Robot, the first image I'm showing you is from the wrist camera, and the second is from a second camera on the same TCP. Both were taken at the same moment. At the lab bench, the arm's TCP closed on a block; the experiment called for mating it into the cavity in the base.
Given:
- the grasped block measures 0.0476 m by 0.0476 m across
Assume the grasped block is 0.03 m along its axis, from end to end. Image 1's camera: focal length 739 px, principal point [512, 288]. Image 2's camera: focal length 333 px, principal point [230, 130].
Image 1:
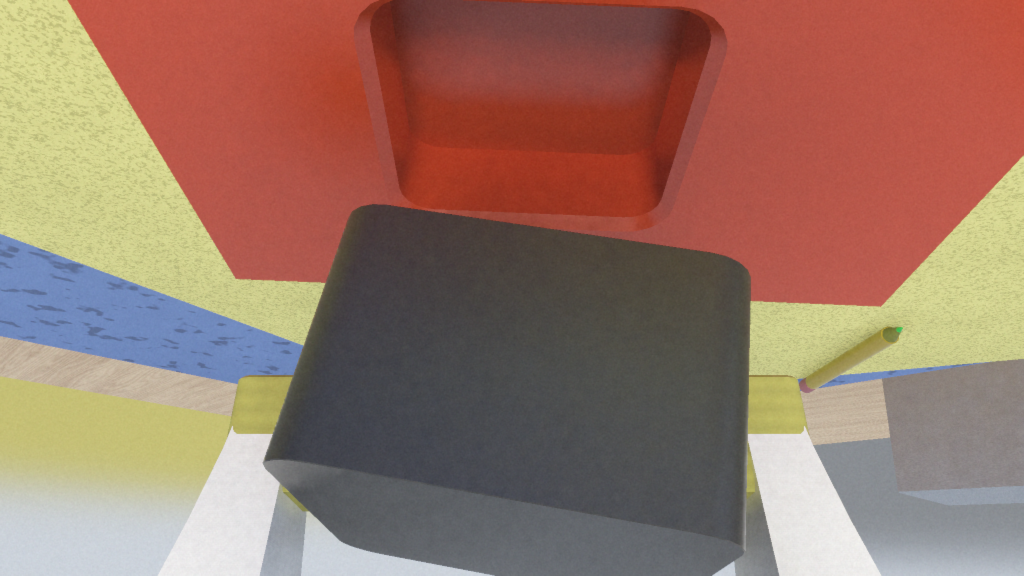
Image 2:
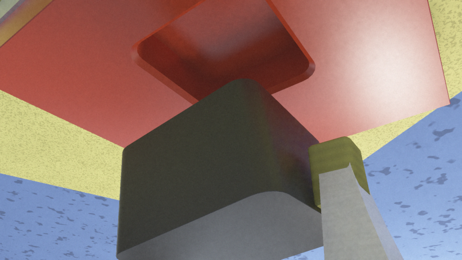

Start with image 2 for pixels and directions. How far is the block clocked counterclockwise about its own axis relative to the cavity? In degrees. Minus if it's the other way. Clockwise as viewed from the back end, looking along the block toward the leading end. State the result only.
1

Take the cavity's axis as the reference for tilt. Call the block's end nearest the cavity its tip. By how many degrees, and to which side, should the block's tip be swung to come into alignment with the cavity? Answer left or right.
6 degrees, right

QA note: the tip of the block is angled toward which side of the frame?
Left

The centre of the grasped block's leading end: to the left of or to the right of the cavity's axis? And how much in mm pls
Left, 1 mm

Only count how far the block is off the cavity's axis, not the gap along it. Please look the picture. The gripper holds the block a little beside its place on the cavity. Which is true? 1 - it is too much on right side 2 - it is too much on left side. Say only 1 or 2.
2
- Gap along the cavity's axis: 35 mm
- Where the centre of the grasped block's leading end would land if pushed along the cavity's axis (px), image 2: [224, 66]
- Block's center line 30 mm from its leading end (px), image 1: [499, 545]
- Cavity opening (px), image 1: [534, 135]
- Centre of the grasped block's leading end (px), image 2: [226, 150]
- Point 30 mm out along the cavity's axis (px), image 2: [228, 134]

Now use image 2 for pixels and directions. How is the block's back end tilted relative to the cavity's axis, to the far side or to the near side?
Near side

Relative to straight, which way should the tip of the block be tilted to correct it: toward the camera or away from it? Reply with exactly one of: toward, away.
toward
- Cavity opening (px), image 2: [226, 63]
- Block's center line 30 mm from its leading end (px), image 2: [241, 245]
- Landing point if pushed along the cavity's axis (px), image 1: [544, 133]

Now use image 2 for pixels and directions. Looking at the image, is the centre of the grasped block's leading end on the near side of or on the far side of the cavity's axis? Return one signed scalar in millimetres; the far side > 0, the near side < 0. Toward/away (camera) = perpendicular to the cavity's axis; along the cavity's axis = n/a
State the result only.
2

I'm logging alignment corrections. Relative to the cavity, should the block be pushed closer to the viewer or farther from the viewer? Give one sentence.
It should be pushed closer to the viewer.
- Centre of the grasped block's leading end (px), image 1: [539, 324]
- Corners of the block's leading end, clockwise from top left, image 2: [114, 153], [246, 70], [324, 146], [214, 197]
